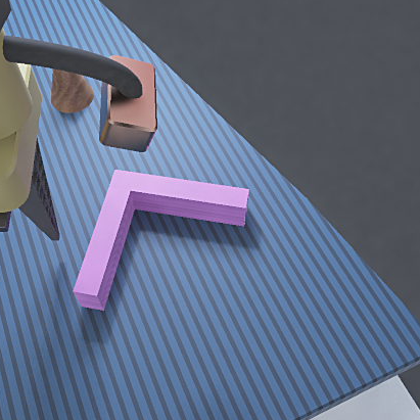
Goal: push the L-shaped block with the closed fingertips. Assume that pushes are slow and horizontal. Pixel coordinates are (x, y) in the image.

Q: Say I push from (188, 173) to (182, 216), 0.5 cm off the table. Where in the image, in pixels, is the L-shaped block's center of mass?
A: (147, 219)

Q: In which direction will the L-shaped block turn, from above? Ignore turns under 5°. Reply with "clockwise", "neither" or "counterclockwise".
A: clockwise
